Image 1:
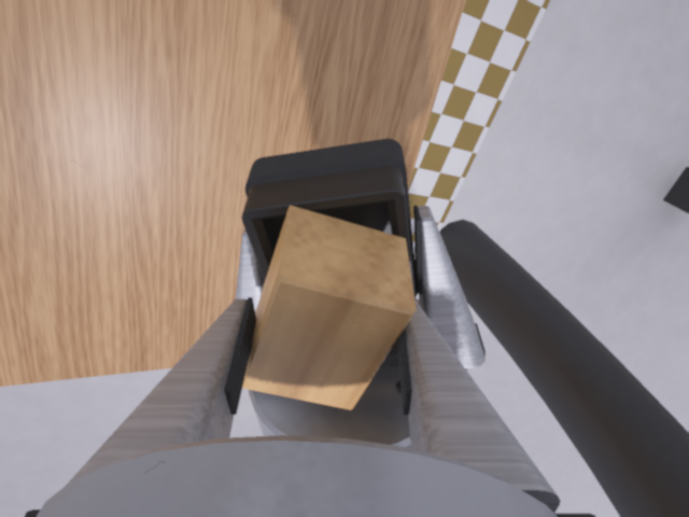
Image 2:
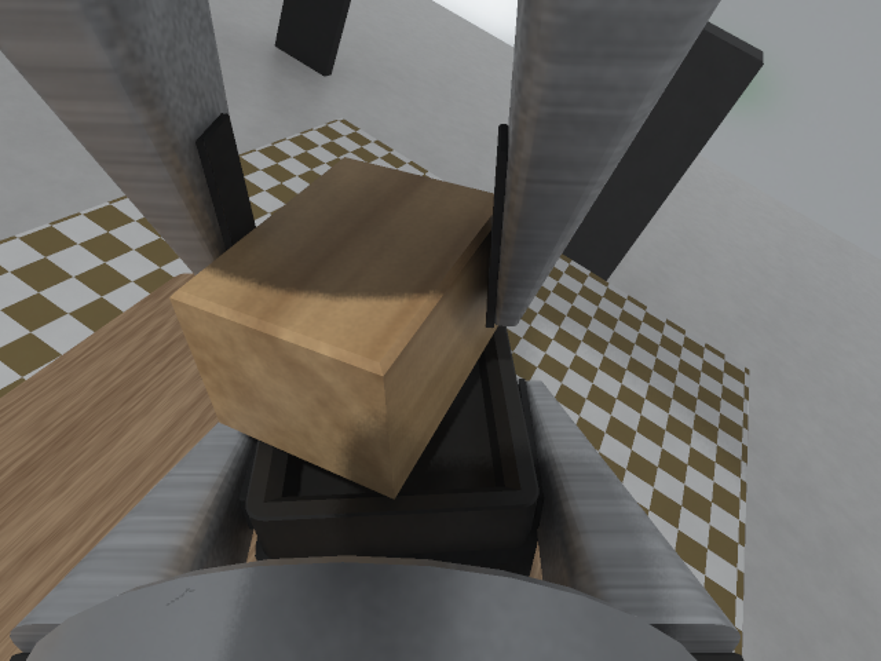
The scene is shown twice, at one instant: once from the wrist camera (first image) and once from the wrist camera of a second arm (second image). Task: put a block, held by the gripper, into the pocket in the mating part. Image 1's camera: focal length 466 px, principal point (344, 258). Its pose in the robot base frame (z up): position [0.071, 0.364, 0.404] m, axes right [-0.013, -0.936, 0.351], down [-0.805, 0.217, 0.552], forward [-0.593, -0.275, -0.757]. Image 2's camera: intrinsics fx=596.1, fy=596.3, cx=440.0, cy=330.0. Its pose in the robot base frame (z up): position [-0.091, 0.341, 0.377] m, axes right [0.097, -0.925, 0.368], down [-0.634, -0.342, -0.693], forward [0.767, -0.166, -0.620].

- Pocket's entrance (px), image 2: (393, 375)
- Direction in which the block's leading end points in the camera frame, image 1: [0.01, -0.64, 0.77]
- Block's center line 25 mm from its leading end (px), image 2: (360, 258)
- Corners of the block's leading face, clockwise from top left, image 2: (358, 283), (494, 326), (392, 495), (229, 424)
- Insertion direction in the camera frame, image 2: [0.00, 0.73, 0.69]
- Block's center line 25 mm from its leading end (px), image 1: (320, 343)
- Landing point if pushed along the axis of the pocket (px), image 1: (324, 276)
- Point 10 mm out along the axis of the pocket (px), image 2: (390, 334)

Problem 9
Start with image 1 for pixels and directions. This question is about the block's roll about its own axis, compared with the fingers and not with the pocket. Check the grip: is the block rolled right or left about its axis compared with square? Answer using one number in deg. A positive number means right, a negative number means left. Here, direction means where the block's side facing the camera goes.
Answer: 20
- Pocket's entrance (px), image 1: (338, 277)
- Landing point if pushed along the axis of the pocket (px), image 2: (372, 371)
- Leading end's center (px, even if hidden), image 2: (372, 371)
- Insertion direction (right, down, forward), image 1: [0.01, -0.64, 0.77]
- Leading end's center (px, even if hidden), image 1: (324, 276)
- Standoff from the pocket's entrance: 0 mm

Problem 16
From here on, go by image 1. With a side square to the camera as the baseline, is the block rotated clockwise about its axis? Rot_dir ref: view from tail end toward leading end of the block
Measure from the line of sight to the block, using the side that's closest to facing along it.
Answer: Yes

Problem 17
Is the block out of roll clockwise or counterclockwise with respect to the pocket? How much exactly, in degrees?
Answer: Clockwise, 29°

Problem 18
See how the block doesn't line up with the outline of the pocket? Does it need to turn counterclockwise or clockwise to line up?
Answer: counterclockwise
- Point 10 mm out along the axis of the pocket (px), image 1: (337, 301)
